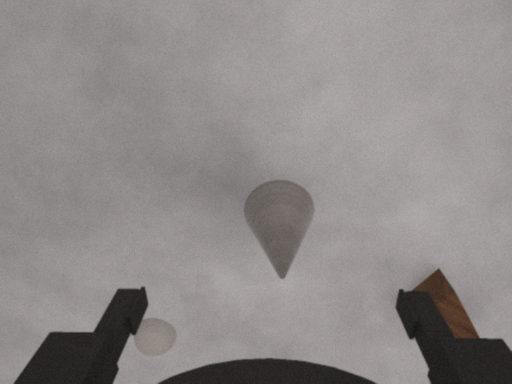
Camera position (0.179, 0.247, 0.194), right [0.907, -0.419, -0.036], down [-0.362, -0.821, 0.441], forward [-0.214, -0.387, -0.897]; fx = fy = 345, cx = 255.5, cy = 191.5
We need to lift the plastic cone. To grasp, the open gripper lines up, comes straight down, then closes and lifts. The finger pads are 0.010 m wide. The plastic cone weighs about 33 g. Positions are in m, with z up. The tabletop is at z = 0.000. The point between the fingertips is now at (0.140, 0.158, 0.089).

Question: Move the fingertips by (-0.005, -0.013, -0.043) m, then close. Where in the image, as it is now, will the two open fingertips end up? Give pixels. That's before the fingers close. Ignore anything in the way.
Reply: (178, 257) and (366, 259)

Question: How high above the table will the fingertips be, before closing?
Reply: 0.046 m

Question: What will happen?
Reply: It's held firmly, and lifts cleanly.

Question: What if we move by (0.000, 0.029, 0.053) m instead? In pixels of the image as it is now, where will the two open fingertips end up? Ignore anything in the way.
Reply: (6, 368) and (441, 376)

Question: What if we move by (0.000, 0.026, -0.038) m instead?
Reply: (142, 198) and (354, 198)
